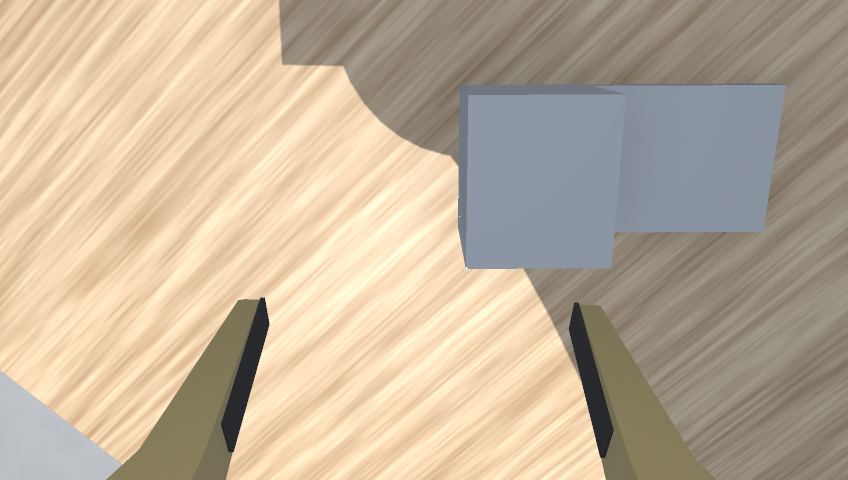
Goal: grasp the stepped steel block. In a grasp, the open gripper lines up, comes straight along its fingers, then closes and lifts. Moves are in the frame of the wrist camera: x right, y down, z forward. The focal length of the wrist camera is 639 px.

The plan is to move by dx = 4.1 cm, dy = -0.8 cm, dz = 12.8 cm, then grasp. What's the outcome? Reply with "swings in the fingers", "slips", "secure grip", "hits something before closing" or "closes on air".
closes on air
